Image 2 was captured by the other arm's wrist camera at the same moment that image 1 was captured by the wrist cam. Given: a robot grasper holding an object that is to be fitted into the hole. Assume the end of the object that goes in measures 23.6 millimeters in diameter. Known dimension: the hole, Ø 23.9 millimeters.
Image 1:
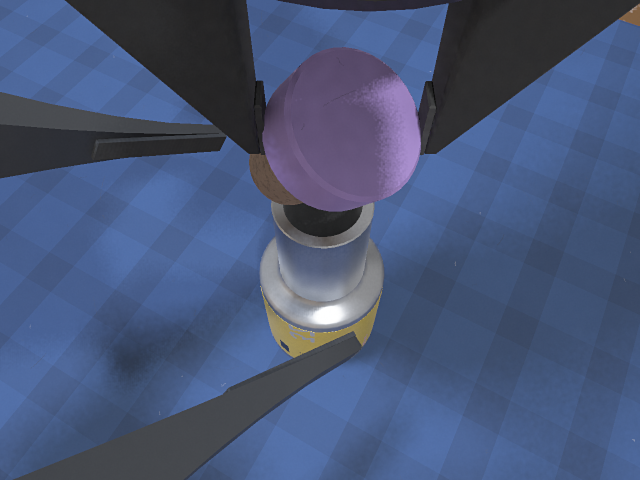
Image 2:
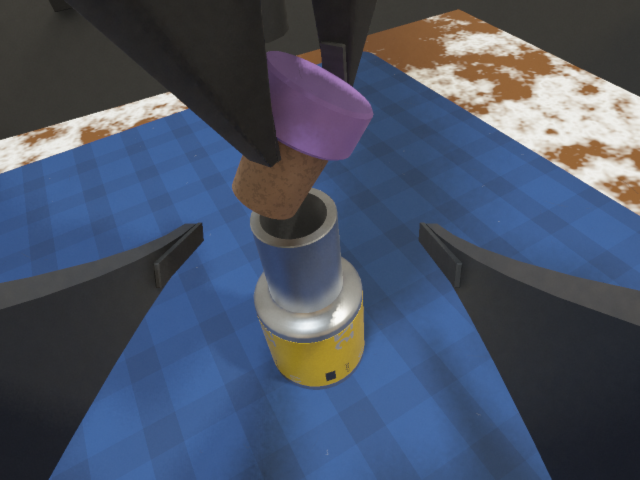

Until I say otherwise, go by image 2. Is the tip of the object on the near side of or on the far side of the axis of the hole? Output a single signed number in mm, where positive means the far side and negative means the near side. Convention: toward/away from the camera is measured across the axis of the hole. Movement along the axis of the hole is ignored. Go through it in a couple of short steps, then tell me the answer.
Image 2: bottom at (264, 197), hole at (293, 214)
Image 1: bottom at (286, 166), hole at (322, 202)
Let g be the gap along the axis, d the offset away from image 2's camera, and s the offset to the right in image 2
s ≈ -7.8 mm
In image 2 it looks 6.9 mm out along the axis: 0.73 g + 0.68 d + 0.02 s = 6.9
In image 1 it looks -10.0 mm across the axis (right is positive): 0.71 d + 0.7 s = -10.0
Solving: g = 15.6 mm, d = -6.4 mm
So: -6.4
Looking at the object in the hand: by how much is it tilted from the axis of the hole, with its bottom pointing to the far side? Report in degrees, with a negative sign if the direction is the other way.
-6
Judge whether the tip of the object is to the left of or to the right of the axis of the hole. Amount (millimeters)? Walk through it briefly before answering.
Bottom at (264, 197), hole at (293, 214)
Gap along the axis ≈ 15.6 mm
Pushed straight in, it lands at (273, 231)
Its miss has a component of 22.9 px left
Scale that way ≈ 2.92 px/mm
Offset = 22.9 / 2.92 = 7.8 mm
So: Left, 7.8 mm
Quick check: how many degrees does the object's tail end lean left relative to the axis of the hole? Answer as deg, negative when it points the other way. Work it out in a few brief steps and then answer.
Bottom at (264, 197)
30 mm back along its center line: (306, 111)
If it were straight, that would be at (243, 110)
The difference has a component of 62.1 px right
At about 3.73 px/mm, that's 62.1 / 3.73 = 16.6 mm
Its tail end leans asin(16.6 / 30) = 34° that way, so its bottom points left
So: -34
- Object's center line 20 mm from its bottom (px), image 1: (319, 146)
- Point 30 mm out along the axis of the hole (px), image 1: (323, 134)
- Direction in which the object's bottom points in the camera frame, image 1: [-0.45, 0.12, 0.88]
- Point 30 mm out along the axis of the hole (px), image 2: (279, 141)
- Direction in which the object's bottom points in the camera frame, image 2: [-0.45, 0.73, 0.51]
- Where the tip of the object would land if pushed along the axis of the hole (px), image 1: (289, 198)
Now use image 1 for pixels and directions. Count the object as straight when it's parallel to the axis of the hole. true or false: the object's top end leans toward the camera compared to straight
true
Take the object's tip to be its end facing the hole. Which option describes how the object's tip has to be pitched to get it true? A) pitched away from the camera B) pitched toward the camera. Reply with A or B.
B
